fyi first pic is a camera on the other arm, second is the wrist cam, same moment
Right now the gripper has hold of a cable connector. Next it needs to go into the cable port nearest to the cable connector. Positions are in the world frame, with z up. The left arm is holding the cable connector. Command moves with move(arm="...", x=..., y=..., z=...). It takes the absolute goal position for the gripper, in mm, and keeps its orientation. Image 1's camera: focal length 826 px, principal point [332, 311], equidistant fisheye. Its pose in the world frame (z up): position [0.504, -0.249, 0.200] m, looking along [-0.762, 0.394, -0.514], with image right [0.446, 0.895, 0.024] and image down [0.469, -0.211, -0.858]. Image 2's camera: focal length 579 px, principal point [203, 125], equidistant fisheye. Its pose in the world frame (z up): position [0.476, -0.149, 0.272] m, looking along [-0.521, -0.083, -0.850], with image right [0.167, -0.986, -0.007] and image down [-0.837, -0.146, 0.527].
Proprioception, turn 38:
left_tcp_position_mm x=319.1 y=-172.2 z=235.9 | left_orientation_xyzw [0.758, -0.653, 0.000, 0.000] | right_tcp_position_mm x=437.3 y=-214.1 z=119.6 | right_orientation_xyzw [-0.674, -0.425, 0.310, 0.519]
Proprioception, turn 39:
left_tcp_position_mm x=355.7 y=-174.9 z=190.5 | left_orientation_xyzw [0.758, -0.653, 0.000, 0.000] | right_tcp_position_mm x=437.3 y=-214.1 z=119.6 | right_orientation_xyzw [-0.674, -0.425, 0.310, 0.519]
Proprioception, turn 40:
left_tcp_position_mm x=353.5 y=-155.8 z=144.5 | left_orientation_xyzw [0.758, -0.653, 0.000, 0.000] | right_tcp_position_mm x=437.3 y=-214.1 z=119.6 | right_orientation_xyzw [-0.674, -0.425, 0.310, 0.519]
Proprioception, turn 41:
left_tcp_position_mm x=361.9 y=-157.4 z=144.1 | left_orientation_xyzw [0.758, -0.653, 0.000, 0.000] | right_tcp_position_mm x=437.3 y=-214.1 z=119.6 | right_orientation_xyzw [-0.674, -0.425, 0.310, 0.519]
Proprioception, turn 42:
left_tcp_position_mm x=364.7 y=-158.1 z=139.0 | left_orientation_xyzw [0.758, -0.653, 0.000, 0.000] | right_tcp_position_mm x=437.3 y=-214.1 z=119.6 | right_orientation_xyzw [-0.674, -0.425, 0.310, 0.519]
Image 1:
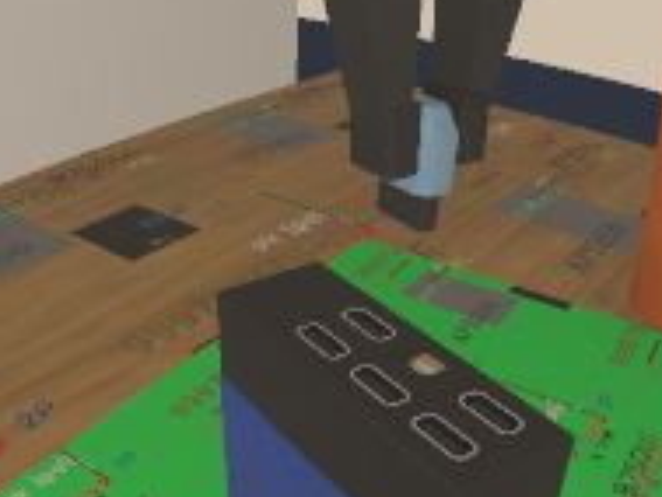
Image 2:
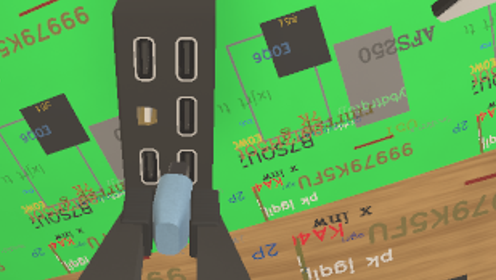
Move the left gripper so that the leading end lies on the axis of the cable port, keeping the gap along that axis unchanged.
move(arm="left", x=360.8, y=-159.7, z=139.0)
